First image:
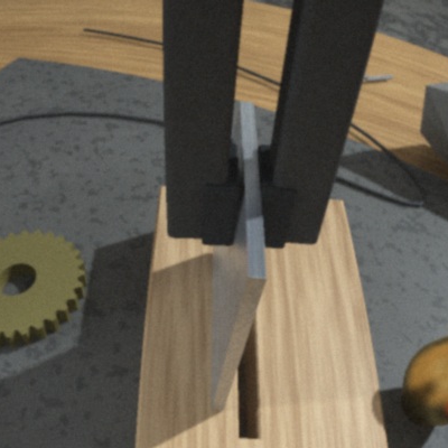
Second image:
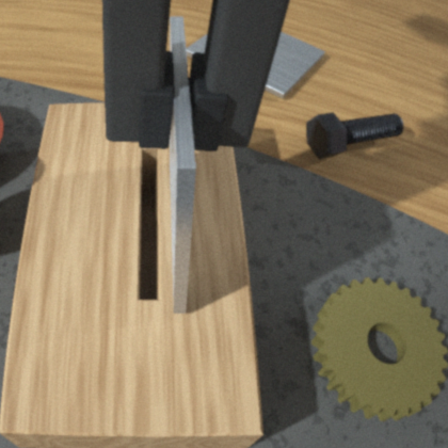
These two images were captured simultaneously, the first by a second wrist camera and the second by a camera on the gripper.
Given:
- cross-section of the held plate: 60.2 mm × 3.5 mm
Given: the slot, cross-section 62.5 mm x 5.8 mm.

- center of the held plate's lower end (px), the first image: (217, 320)
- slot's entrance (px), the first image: (246, 342)
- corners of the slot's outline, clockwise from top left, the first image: (235, 264), (252, 265), (259, 438), (238, 437)
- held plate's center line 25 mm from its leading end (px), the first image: (229, 269)
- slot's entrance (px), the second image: (149, 214)
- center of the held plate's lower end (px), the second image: (176, 229)
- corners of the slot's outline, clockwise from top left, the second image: (141, 147), (157, 148), (158, 298), (139, 298)
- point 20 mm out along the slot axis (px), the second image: (150, 173)
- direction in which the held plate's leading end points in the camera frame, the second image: [0.01, 0.44, 0.90]
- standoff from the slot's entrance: 0.9 mm
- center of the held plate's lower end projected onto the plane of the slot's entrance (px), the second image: (176, 231)
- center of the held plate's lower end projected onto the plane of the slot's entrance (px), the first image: (217, 322)
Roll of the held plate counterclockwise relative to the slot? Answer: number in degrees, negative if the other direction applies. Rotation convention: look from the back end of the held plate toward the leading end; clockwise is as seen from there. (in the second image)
0
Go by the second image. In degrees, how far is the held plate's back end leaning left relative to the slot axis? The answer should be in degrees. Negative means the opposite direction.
+3
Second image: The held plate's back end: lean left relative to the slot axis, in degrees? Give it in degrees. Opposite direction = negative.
+3
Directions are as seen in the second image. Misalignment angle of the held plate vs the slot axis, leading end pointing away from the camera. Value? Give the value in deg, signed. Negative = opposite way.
-1
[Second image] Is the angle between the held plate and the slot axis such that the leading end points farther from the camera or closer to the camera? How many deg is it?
1° closer
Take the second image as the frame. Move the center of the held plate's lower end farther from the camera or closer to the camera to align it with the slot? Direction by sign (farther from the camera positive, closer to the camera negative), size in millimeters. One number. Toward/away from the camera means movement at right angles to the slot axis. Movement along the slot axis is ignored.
+6.3
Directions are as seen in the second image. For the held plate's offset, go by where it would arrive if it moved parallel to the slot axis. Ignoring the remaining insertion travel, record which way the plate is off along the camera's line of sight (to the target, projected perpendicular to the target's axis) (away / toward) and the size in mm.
Toward, 6.3 mm
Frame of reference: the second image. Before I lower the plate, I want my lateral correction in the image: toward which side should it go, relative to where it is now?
The left.
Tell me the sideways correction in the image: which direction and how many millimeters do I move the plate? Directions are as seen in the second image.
Left, 9.2 mm
